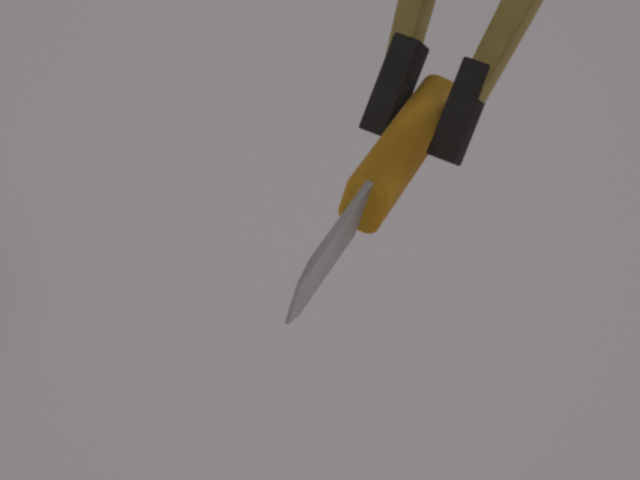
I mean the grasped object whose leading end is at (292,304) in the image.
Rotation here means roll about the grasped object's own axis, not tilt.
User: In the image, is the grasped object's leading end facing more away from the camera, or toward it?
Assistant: Toward
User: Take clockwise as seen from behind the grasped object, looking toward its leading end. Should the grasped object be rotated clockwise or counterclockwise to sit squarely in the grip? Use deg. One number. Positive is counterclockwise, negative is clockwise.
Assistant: -7.6
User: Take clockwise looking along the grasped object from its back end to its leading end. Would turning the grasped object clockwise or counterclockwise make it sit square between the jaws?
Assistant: Clockwise
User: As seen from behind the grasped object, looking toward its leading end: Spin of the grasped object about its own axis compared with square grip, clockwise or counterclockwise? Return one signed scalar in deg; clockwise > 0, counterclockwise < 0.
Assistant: -7.6
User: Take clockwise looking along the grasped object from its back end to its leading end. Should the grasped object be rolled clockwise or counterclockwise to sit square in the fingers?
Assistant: Clockwise
